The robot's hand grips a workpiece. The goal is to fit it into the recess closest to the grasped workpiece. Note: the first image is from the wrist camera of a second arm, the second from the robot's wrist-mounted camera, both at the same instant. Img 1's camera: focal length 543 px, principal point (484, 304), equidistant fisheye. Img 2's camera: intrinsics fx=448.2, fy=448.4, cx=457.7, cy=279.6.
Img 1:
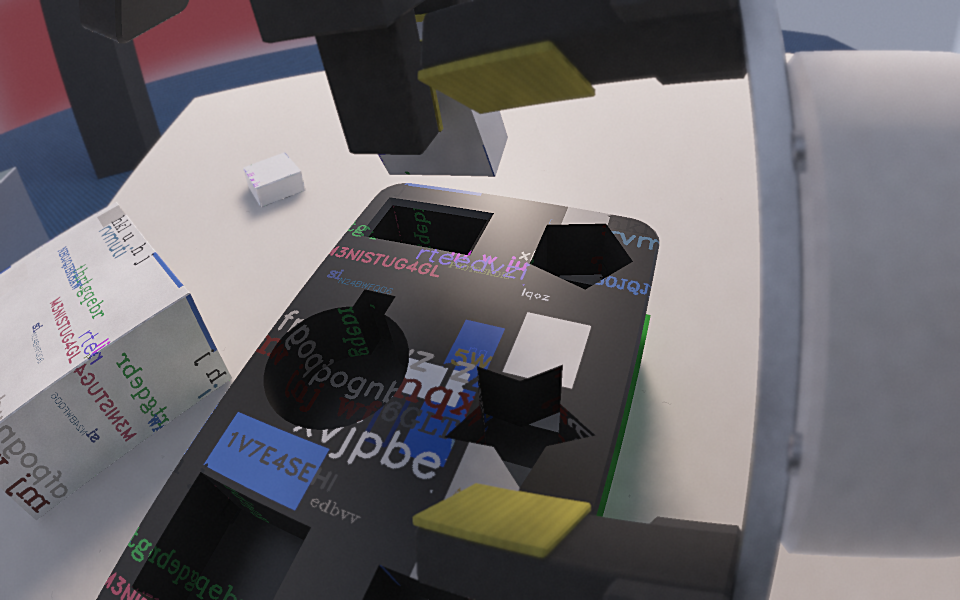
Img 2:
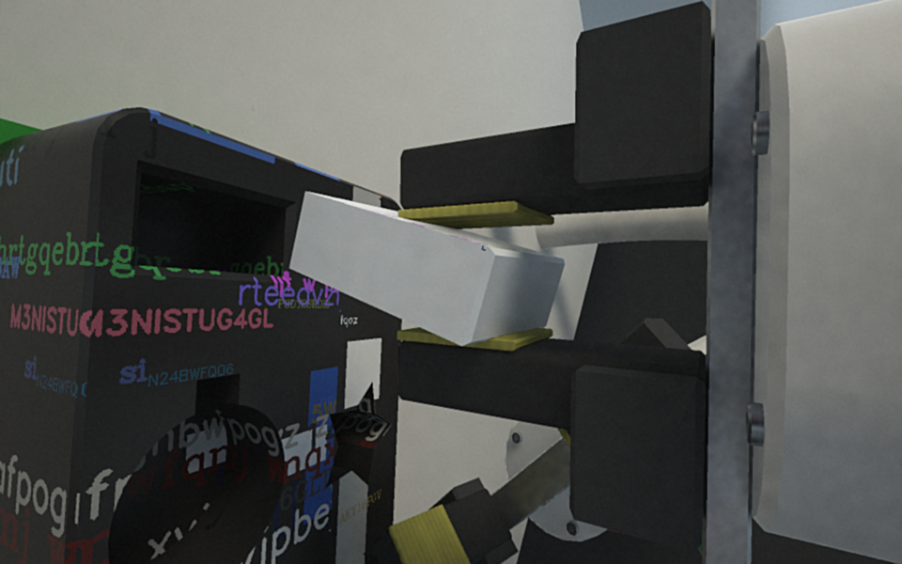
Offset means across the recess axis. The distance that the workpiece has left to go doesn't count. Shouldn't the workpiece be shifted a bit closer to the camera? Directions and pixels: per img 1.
No

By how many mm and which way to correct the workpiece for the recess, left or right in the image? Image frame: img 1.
11.0 mm left

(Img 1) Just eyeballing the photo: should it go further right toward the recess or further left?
It should go further left.

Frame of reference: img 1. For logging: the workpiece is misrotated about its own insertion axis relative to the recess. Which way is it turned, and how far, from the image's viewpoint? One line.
counterclockwise 3 degrees

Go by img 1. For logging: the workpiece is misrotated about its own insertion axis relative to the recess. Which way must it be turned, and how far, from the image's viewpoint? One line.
clockwise 3 degrees

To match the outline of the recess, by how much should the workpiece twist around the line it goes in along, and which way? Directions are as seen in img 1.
Clockwise, 3°.

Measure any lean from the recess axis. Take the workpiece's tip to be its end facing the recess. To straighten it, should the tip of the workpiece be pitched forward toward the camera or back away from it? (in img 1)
The tip should be pitched forward toward the camera.

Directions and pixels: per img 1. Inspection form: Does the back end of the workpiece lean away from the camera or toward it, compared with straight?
The back end leans 12° toward the camera.

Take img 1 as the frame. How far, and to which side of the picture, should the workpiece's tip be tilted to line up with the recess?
12° to the left

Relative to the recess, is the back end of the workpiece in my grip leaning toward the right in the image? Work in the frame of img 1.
No
